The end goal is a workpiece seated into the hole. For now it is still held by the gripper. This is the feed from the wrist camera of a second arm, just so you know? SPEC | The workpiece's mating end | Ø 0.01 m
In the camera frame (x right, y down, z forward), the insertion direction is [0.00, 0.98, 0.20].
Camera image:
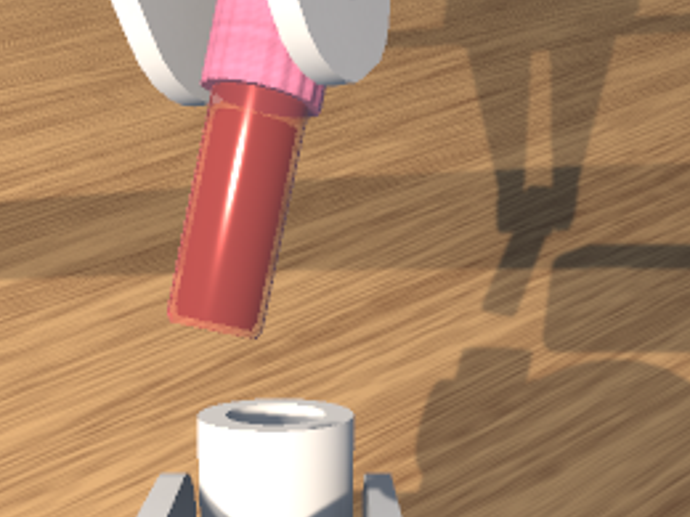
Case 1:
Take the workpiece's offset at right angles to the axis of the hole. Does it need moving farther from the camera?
Yes.
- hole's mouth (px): (275, 414)
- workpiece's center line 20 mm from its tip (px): (252, 138)
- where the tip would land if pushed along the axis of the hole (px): (215, 436)
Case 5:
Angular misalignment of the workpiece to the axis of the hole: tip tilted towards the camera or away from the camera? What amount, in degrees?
7° towards
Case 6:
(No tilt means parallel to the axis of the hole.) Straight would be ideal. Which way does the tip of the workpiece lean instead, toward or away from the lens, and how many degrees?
Toward the lens, 7°
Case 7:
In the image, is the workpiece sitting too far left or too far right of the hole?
Left
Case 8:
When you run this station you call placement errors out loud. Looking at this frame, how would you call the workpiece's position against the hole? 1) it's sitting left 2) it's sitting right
1
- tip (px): (213, 330)
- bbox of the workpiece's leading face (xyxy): [169, 321, 255, 339]
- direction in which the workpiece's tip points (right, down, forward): [-0.21, 0.98, 0.06]
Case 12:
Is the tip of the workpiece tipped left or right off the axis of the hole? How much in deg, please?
13° left
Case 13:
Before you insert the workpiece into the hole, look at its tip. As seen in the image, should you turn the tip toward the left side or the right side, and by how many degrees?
The right side, 13 degrees
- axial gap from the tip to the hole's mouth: 11.2 mm
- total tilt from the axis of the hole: 15°
